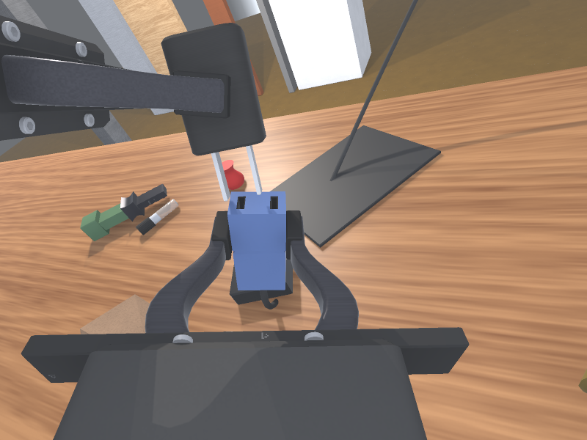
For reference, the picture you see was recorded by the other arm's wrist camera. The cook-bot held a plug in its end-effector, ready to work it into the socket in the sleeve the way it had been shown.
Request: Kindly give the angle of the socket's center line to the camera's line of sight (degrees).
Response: 51.5°
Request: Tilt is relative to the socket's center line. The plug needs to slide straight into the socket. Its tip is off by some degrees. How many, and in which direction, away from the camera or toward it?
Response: 23.7 degrees, toward the camera.
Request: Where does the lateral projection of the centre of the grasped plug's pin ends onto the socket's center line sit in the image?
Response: (257, 196)
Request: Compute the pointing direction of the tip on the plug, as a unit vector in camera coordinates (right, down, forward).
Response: [0.19, 0.93, 0.32]
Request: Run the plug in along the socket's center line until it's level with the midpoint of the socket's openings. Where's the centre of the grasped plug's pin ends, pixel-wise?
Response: (244, 202)
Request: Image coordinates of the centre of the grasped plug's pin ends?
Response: (243, 196)
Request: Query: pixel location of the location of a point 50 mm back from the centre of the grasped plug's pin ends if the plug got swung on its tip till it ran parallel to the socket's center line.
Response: (230, 55)
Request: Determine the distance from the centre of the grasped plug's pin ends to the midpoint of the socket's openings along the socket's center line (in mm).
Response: 3.0 mm
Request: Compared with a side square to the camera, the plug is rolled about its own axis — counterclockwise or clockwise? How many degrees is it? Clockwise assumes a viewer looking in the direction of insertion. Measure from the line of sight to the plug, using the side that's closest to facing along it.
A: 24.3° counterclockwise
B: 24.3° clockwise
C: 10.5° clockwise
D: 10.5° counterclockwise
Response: C
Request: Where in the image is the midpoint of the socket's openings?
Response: (257, 202)
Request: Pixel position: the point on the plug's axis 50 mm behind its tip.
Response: (208, 53)
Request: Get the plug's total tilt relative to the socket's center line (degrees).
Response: 25.2°
